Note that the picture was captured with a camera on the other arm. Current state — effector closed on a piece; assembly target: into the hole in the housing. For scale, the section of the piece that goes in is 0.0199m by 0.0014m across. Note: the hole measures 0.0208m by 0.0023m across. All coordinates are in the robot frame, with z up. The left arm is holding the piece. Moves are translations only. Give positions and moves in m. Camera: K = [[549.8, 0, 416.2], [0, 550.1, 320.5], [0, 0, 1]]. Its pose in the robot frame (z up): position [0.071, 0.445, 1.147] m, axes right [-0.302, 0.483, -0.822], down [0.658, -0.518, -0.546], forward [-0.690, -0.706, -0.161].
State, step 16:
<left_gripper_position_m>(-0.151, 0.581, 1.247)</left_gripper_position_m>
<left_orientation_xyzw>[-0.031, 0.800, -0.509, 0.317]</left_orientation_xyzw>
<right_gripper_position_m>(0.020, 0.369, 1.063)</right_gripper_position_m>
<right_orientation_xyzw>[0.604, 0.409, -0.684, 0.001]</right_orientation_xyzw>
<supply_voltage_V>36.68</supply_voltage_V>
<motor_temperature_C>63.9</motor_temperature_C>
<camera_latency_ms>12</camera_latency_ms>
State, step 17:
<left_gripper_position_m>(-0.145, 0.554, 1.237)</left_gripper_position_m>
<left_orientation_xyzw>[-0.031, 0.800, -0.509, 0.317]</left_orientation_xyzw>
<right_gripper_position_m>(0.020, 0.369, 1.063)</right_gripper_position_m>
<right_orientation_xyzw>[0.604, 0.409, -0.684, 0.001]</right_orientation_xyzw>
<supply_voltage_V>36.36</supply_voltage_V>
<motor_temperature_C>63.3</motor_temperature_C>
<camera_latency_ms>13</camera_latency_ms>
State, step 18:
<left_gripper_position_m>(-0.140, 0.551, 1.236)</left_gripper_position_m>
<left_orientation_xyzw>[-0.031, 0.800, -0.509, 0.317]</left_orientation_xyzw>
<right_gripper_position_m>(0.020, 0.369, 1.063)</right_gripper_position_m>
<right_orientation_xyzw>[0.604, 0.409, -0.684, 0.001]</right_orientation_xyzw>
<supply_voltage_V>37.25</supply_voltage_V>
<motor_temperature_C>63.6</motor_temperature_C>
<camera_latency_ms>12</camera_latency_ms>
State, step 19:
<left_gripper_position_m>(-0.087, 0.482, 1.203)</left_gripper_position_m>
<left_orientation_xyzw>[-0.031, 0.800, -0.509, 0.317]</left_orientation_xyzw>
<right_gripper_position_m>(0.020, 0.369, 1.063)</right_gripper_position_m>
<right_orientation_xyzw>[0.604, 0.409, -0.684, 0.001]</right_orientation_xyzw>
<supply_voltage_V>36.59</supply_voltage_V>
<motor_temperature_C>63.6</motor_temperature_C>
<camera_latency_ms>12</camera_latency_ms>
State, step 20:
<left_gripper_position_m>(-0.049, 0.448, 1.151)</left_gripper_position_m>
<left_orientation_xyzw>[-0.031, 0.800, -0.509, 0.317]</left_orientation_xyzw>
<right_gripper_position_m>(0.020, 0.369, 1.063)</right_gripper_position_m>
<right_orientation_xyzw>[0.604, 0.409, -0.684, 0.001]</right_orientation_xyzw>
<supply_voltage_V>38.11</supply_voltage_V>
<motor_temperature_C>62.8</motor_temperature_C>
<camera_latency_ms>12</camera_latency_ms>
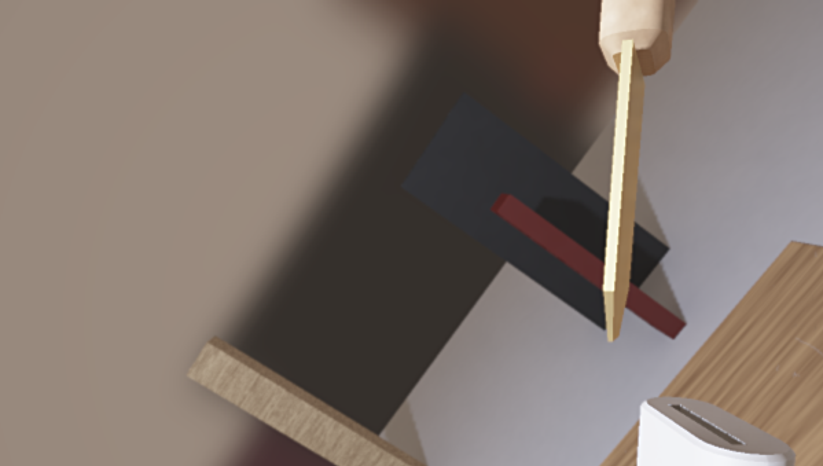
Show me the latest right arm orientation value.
[0.604, 0.409, -0.684, 0.001]
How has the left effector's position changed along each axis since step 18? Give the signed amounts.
(0.091, -0.103, -0.085)
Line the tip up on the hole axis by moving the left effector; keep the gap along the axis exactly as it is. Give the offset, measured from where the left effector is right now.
(-0.004, 0.007, -0.013)
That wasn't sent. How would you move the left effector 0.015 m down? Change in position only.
(0.000, 0.000, -0.015)
